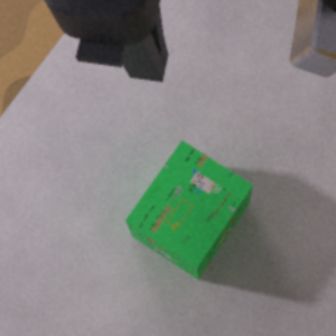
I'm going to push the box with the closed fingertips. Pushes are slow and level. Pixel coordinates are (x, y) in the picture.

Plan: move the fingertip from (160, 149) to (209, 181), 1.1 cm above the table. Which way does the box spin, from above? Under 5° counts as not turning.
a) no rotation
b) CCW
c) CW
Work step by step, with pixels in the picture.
In the picture, it goes mostly right.
The center of mass is at (190, 211). Projected to the push's height, it's at (190, 216).
The push's line passes above the center of mass.
Pushing right, above the center of mass, turns it clockwise.
Answer: c
